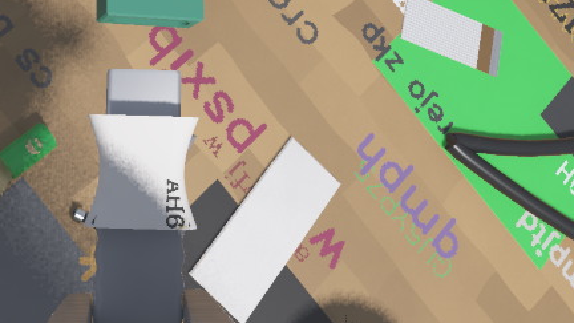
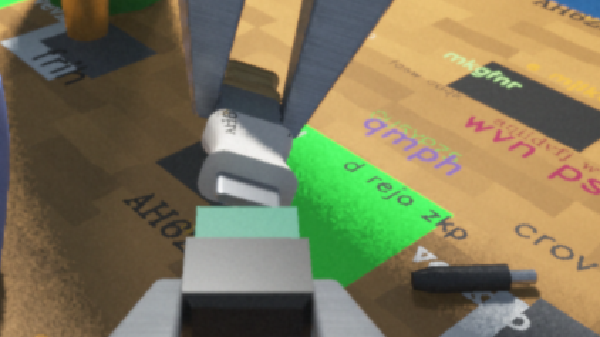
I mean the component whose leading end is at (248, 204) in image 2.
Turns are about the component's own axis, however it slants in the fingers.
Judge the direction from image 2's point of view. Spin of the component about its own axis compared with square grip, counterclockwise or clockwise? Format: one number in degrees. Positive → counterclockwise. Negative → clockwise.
0
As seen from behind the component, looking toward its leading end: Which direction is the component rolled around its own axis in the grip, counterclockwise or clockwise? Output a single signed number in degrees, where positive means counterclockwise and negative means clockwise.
0
